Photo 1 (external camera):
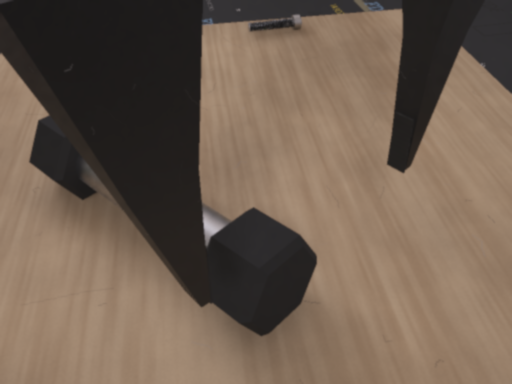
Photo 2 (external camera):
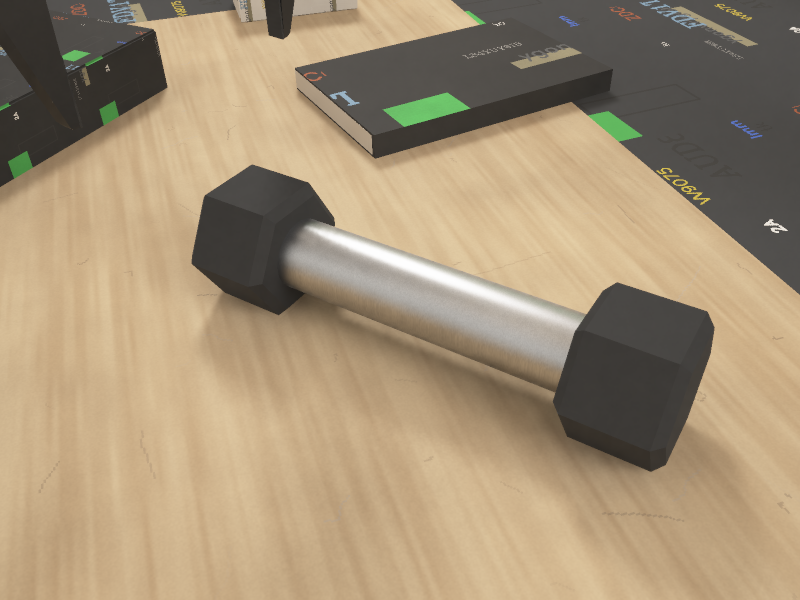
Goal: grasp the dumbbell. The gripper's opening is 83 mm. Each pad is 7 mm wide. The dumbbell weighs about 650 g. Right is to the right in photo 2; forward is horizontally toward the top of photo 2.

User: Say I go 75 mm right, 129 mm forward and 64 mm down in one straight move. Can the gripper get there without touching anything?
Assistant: No
